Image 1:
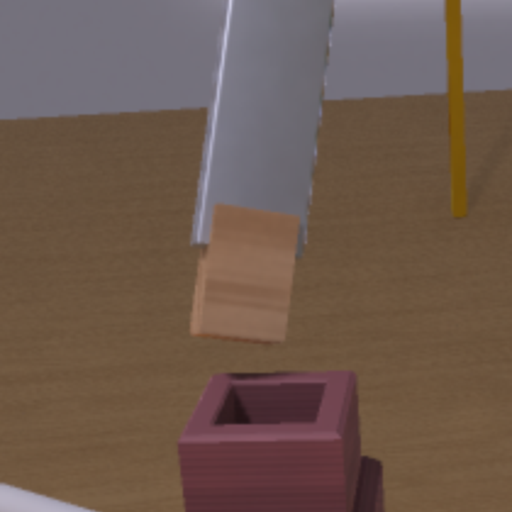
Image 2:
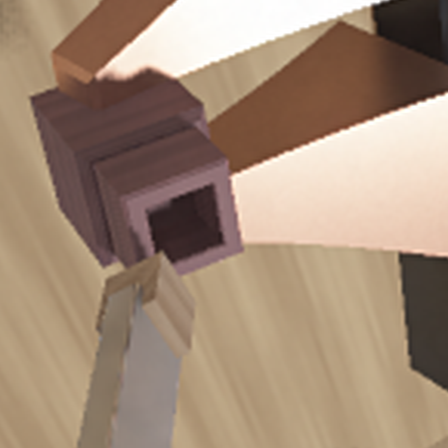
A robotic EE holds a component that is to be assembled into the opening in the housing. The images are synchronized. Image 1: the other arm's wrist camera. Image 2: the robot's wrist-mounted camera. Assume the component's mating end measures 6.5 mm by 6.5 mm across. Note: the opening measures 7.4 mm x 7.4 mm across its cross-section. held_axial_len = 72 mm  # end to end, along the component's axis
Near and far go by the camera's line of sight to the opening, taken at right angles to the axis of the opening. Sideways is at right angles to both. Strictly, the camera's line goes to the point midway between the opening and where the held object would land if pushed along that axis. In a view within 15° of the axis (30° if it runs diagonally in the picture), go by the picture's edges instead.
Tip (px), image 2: (151, 288)
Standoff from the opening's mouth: 3 mm
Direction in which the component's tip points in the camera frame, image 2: [0.01, -0.52, 0.85]
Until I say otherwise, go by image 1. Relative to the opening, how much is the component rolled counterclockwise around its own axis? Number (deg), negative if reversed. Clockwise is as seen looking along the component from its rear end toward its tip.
19
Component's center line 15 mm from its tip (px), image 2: (138, 369)
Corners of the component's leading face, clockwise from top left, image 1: (188, 335), (199, 333), (284, 343), (268, 345)
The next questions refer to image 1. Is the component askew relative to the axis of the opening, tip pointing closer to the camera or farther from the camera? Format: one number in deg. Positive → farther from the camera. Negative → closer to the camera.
-24
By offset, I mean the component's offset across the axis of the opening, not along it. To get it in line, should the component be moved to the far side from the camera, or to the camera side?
To the camera side, 6 mm.
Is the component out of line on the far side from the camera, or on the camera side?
On the far side from the camera, 6 mm.
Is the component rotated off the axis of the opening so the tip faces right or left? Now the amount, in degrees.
12 degrees left
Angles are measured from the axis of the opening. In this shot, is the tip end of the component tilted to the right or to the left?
It's tilted to the left.
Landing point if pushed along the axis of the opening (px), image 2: (141, 275)
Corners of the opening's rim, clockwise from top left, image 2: (145, 209), (213, 183), (224, 244), (159, 269)
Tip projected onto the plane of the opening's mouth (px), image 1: (238, 371)
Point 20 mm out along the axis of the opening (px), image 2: (272, 328)
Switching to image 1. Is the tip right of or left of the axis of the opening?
Left
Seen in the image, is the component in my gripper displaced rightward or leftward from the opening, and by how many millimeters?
Leftward, 2 mm
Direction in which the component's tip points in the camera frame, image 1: [-0.11, 0.99, -0.12]
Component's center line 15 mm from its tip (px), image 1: (259, 153)
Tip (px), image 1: (235, 339)
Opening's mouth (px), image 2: (185, 227)
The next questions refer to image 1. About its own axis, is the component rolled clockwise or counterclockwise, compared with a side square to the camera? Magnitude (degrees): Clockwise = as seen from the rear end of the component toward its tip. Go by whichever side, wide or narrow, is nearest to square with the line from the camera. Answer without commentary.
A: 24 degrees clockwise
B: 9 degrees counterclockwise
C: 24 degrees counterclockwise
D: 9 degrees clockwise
B
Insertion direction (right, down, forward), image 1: [0.03, 0.95, 0.31]
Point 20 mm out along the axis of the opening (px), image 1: (249, 136)
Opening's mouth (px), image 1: (271, 400)
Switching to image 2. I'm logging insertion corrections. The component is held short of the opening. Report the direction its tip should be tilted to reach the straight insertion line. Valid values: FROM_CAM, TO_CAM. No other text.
TO_CAM
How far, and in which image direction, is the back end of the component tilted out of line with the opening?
20° to the left
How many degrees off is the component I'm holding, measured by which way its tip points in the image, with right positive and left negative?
20°
